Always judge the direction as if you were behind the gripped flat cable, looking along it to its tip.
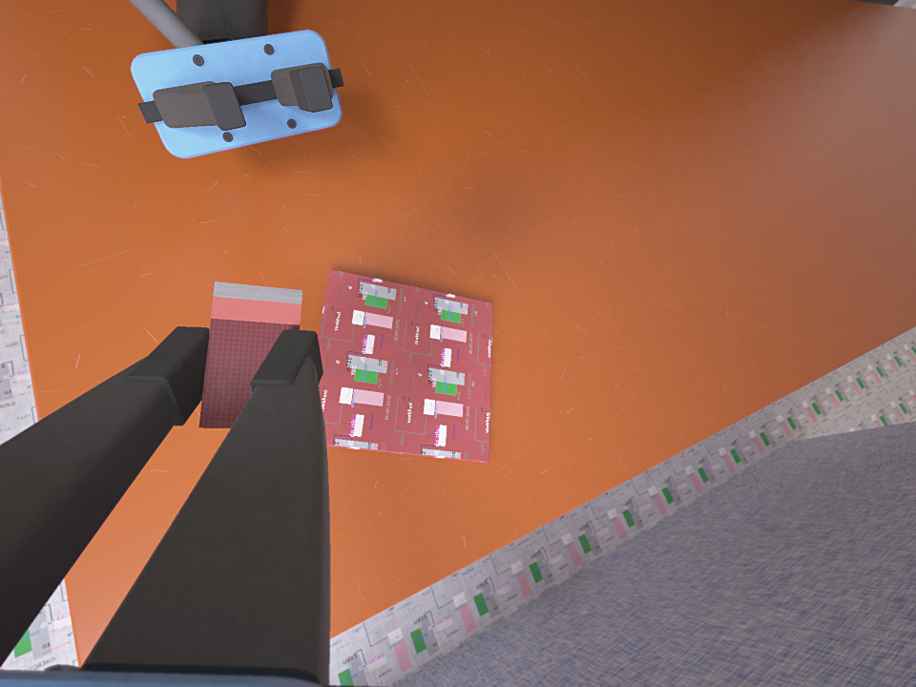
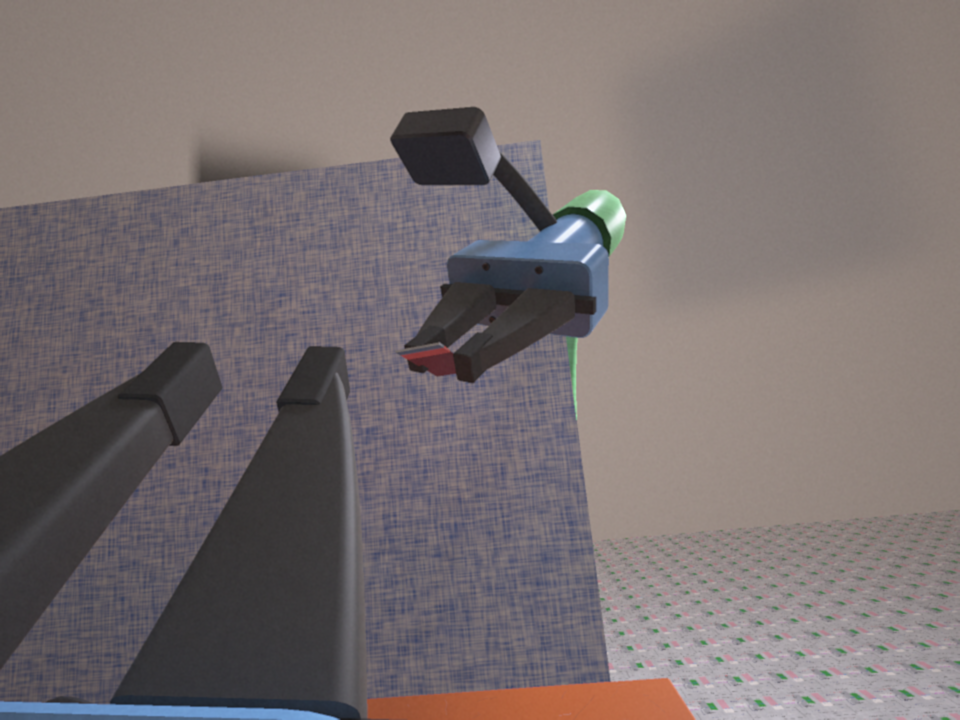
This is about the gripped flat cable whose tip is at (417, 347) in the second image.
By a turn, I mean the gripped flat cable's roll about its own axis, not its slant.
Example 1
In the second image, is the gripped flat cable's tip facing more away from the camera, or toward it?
Toward
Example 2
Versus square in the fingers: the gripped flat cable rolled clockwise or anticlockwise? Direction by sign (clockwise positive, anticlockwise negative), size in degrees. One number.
+18
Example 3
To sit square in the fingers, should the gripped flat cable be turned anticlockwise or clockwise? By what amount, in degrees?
18 degrees anticlockwise
